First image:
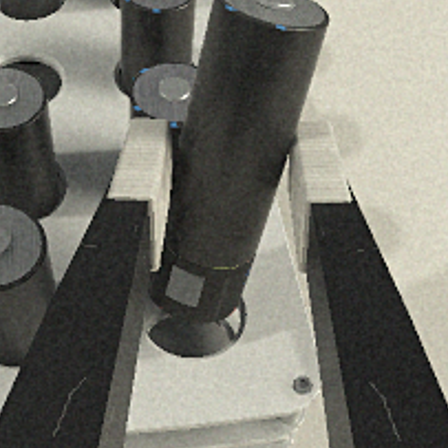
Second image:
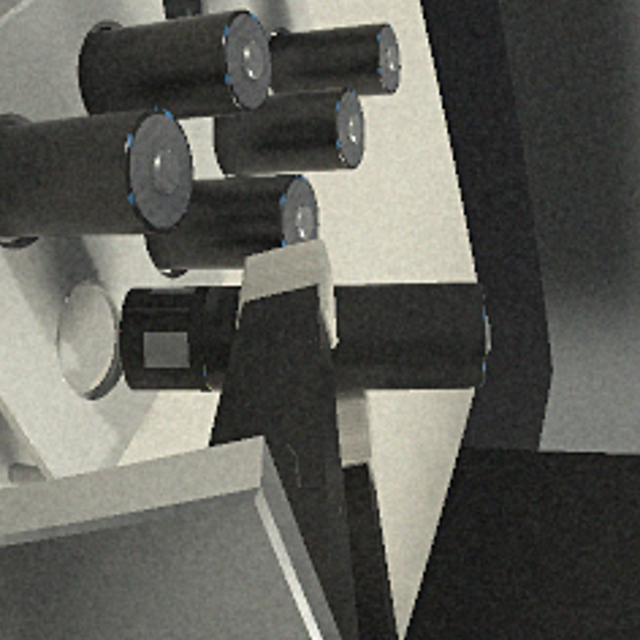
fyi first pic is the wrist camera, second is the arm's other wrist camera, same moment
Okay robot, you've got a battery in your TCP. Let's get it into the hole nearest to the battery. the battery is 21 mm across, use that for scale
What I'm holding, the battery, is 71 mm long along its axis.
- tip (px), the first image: (192, 290)
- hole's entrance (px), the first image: (191, 312)
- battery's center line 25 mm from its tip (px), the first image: (217, 204)
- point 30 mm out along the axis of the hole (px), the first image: (197, 244)
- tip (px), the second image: (132, 339)
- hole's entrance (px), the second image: (94, 339)
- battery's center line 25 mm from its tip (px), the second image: (253, 338)
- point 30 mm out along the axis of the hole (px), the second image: (219, 345)
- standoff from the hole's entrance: 9.3 mm
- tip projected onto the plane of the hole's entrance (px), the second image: (96, 337)
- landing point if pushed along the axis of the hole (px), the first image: (191, 309)

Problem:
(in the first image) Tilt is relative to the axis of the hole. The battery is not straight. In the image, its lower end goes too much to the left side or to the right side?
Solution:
left

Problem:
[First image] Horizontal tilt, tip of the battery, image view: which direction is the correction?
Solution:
Right

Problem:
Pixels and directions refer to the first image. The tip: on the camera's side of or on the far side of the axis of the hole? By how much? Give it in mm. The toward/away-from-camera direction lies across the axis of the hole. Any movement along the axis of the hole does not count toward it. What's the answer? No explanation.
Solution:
0.8 mm to the far side

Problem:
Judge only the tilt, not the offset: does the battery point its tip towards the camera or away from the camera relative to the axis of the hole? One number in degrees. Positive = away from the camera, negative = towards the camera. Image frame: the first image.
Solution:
-18

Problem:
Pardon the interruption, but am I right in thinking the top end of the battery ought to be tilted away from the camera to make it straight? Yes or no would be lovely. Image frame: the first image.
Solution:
No
